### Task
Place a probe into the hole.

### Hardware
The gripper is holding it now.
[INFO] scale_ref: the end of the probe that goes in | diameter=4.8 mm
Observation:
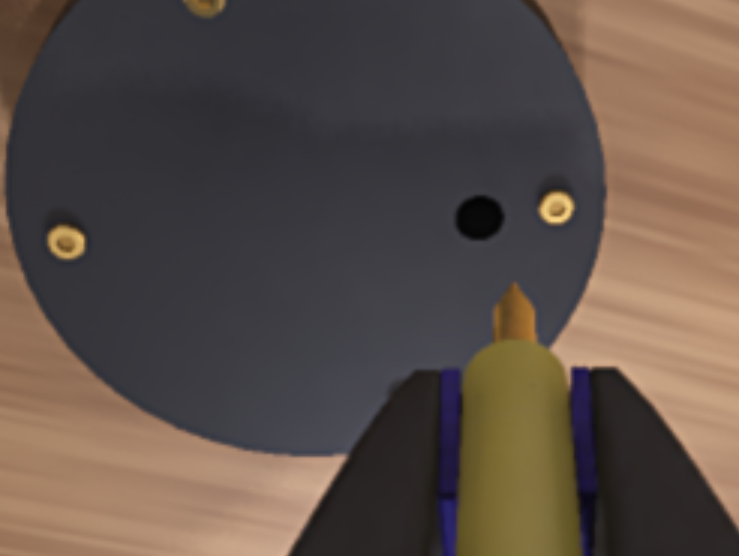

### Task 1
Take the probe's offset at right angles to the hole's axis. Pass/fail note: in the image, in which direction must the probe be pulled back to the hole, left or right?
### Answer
Left

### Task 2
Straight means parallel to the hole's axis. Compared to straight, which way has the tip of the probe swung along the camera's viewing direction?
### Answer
Away from the camera

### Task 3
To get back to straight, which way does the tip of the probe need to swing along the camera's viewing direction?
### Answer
Toward the camera

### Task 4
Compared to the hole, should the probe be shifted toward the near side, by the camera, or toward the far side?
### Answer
Toward the far side, 8.1 mm.

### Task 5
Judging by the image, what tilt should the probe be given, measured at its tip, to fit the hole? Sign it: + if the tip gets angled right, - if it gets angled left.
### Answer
-6.7°

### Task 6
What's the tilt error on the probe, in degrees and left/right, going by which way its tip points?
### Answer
6.7° right
